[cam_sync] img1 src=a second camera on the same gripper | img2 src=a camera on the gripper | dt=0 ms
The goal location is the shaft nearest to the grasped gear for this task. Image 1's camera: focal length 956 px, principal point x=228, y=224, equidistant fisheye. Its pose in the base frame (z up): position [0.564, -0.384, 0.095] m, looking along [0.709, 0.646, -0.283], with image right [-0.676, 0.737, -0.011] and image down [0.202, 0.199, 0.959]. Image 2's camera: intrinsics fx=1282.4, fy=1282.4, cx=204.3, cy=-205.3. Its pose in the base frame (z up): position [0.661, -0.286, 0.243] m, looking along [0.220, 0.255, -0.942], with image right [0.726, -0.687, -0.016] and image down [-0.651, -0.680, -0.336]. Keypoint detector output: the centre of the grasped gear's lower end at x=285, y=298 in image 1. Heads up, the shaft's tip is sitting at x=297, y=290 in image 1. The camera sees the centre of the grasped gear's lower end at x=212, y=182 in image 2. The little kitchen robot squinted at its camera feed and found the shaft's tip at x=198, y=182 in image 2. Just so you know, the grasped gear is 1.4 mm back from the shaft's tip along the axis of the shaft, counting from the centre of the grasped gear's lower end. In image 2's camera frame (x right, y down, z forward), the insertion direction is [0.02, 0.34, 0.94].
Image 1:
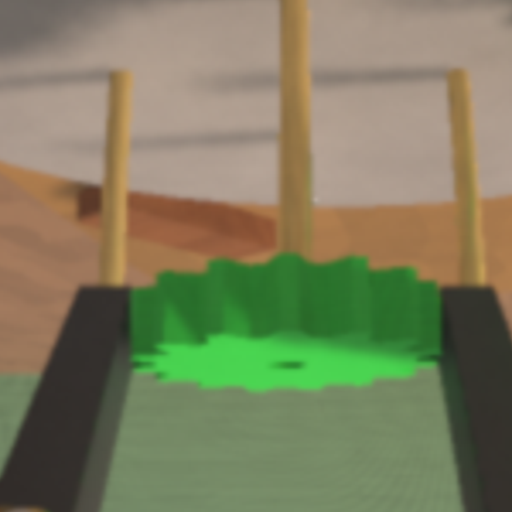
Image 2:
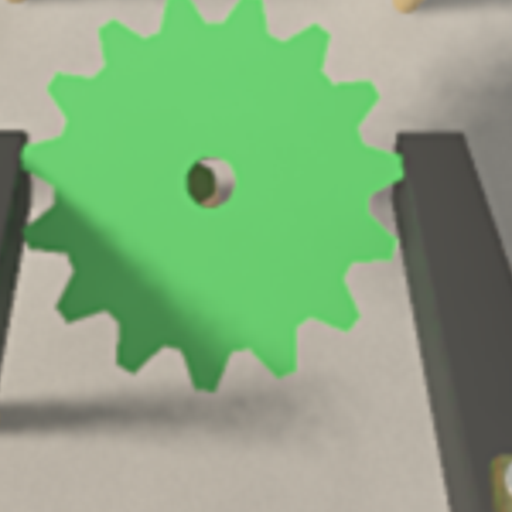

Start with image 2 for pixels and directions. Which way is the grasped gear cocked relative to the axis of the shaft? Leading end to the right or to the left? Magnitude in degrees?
right, 1°

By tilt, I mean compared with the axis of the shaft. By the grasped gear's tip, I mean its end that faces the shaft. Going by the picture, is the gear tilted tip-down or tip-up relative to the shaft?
tip-up

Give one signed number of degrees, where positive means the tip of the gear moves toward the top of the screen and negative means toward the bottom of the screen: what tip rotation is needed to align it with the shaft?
-3

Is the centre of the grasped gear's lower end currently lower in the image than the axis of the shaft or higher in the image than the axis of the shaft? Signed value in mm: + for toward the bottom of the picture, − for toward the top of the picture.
0.0
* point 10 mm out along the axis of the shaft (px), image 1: x=297, y=352
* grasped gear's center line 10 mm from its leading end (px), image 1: x=286, y=361
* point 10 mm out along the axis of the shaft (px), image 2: x=197, y=178
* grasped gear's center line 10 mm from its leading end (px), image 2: x=210, y=182
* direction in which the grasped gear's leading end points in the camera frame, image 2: [0.03, 0.29, 0.96]
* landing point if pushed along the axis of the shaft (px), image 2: x=212, y=183
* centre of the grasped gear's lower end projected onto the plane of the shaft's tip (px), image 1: x=285, y=290

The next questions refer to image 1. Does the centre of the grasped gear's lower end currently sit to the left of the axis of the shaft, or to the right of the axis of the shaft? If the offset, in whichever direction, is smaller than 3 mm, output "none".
none
